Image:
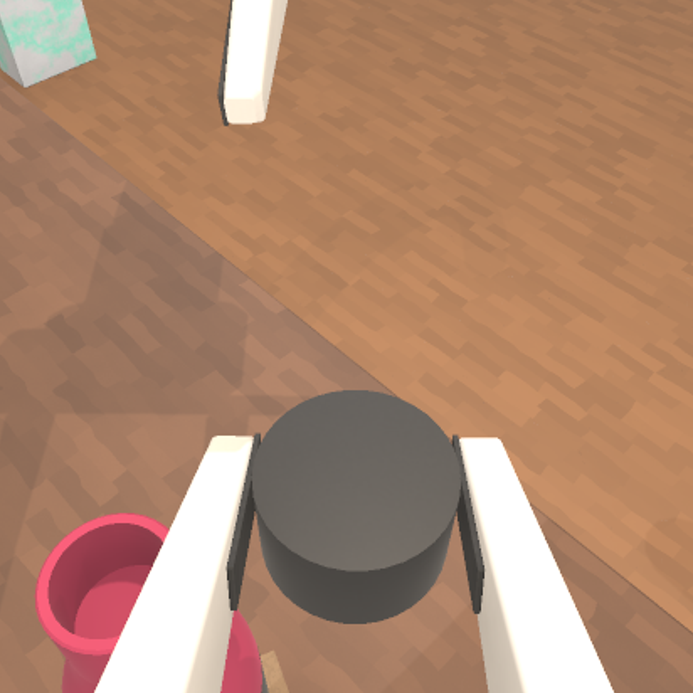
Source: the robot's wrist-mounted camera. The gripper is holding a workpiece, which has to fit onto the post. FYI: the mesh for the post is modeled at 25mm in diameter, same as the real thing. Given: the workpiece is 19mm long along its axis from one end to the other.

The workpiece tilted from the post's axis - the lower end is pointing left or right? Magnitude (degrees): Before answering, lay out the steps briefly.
Lower end at (354, 532)
10 mm back along its center line: (355, 502)
If it were straight, that would be at (354, 502)
The difference has a component of 1.0 px right
At about 6.3 px/mm, that's 1.0 / 6.3 = 0.2 mm
Its tail end leans asin(0.2 / 10) = 1° that way, so its lower end points left
Answer: left, 1 degree
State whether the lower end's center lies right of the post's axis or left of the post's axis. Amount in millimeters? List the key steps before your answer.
Lower end at (354, 532), post at (110, 578)
Gap along the axis ≈ 6.5 mm
Pushed straight on, it lands at (354, 550)
Its miss has a component of 243.4 px right
Scale that way ≈ 6.0 px/mm
Offset = 243.4 / 6.0 = 40.6 mm
Answer: right, 40.6 mm
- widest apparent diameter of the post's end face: 154 px
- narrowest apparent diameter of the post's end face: 125 px
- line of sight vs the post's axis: 29 degrees
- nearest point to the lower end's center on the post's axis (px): (101, 561)
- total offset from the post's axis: 41.4 mm
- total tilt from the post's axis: 1 degree
